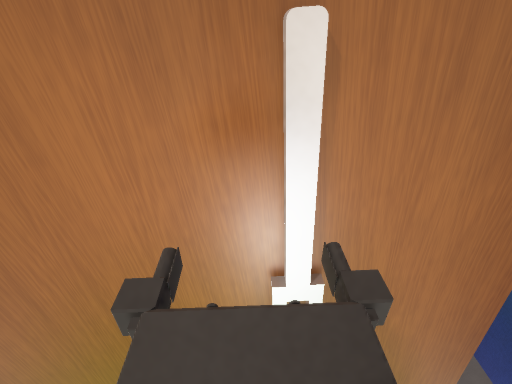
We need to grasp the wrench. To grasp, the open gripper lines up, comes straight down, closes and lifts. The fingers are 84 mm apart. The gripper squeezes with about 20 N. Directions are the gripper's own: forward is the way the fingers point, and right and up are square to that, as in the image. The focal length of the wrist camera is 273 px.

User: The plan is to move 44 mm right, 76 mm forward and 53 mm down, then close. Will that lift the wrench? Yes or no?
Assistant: Yes
